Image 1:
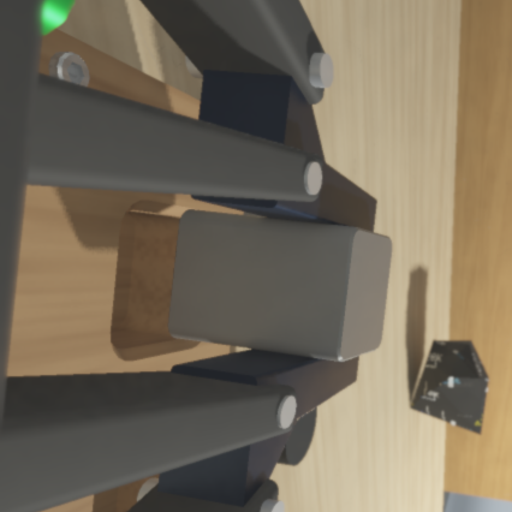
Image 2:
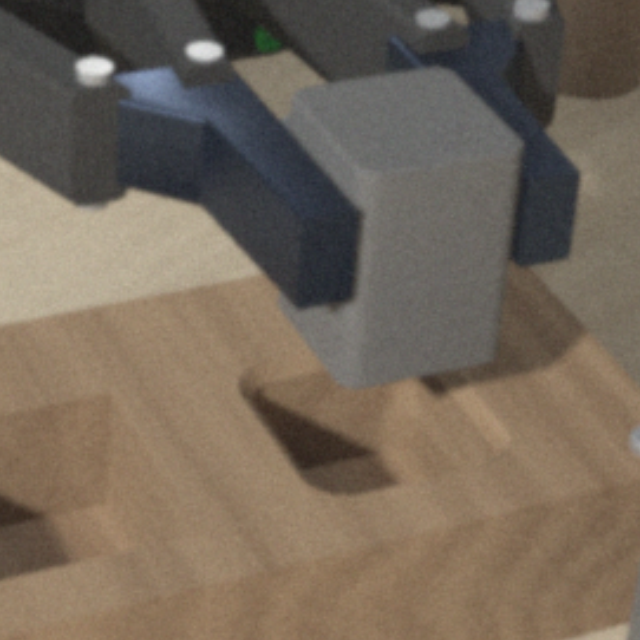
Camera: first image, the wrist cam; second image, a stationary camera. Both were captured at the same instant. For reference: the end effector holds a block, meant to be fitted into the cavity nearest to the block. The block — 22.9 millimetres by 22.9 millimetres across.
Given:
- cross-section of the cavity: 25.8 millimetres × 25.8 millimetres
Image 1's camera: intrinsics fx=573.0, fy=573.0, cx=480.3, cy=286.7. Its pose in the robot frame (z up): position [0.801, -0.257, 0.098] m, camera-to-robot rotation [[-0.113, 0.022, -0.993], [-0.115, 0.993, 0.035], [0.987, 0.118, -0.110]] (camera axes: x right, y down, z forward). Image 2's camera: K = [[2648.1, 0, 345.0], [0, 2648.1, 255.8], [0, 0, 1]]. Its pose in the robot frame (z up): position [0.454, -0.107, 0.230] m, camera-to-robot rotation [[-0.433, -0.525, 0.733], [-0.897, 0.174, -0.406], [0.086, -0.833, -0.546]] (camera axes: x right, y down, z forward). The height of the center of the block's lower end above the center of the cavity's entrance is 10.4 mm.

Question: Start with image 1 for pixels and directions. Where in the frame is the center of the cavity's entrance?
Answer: (171, 280)
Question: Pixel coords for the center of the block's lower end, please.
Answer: (212, 274)
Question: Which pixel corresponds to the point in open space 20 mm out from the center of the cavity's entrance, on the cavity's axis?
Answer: (266, 292)
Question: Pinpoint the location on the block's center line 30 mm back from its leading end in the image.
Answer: (361, 293)
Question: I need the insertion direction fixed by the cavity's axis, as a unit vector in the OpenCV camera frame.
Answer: [-0.99, -0.12, 0.11]
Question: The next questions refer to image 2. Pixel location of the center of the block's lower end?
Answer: (386, 330)
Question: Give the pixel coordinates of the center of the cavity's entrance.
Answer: (373, 412)
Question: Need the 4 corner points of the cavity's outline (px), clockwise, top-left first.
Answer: (242, 375), (416, 339), (506, 449), (326, 491)
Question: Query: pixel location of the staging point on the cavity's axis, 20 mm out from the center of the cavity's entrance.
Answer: (387, 285)
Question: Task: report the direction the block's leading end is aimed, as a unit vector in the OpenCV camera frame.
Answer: [-0.07, 0.85, 0.52]
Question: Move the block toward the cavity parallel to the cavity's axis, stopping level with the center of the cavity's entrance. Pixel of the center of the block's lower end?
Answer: (379, 395)
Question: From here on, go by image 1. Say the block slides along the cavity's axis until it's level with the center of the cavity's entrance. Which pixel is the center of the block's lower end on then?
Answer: (161, 268)
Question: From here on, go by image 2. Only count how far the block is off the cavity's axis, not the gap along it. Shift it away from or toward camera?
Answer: Toward
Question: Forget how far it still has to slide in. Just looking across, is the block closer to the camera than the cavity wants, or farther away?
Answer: farther away
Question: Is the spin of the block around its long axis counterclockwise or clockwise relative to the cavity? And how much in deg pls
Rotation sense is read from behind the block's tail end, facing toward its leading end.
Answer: Clockwise, 1 deg
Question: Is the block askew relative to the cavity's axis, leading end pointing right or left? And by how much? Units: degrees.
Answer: Right, 1 deg
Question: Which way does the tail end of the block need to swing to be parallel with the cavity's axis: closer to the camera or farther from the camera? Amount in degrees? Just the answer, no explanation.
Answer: Closer, 1 deg
